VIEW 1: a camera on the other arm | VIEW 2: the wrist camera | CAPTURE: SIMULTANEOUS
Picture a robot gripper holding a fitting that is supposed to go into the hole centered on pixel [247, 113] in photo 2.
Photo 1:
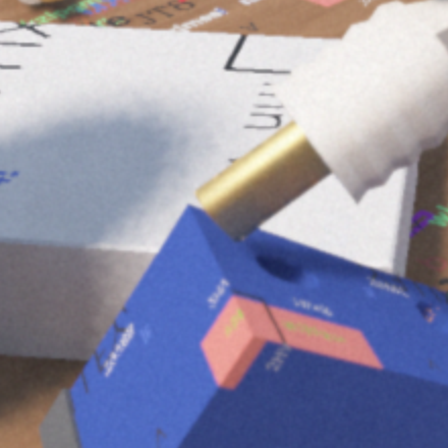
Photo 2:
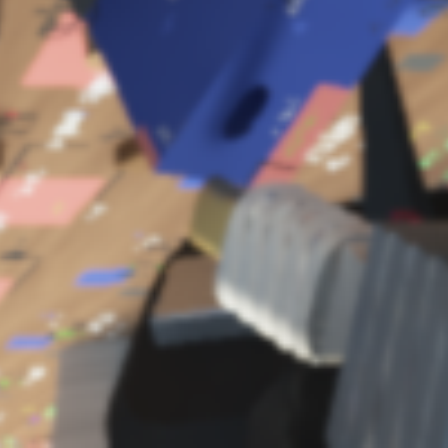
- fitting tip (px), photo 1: (215, 218)
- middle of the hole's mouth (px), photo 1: (287, 270)
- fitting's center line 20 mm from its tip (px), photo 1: (359, 113)
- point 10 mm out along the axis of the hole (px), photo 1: (331, 205)
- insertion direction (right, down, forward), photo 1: [-0.56, 0.80, 0.23]
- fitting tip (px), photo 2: (206, 208)
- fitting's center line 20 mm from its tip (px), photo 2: (296, 263)
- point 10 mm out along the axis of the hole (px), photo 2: (276, 167)
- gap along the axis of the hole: 3.6 mm
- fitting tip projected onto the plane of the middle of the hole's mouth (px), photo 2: (196, 187)
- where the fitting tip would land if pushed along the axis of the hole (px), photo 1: (199, 243)
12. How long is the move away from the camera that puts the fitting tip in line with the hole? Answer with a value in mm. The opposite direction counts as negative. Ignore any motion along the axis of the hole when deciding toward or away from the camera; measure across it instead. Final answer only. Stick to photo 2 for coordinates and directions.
-6.9
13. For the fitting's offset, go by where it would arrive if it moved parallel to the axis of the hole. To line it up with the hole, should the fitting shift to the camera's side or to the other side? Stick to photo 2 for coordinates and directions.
the camera's side
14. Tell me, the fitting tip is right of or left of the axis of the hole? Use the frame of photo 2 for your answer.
left
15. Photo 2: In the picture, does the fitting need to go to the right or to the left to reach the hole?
It needs to go to the right.
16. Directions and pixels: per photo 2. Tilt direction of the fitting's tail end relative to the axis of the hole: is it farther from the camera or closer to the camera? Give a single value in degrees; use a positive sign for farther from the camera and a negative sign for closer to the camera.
-15
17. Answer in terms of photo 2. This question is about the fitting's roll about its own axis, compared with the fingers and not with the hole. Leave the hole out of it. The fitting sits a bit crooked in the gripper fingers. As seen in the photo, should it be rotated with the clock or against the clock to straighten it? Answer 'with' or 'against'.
with
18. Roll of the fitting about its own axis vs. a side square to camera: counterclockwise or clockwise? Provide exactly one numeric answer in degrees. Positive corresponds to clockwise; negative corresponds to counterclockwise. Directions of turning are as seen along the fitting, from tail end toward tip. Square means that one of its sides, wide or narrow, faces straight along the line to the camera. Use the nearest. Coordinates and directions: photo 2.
-20
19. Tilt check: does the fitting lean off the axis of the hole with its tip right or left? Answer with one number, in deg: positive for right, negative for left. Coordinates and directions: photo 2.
-21
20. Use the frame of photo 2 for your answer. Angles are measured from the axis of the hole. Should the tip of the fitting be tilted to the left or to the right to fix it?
The tip should be tilted to the right.
